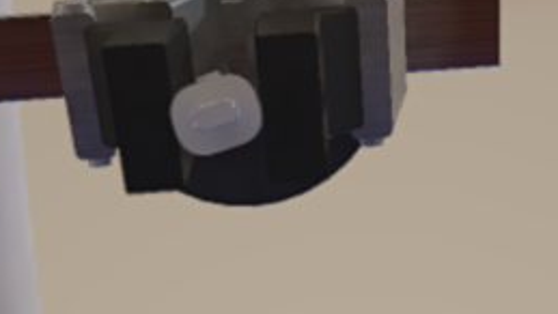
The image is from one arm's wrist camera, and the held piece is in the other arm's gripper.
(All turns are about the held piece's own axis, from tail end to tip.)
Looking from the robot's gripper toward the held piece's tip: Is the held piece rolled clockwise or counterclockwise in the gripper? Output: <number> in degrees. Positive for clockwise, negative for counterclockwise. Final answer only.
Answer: 13
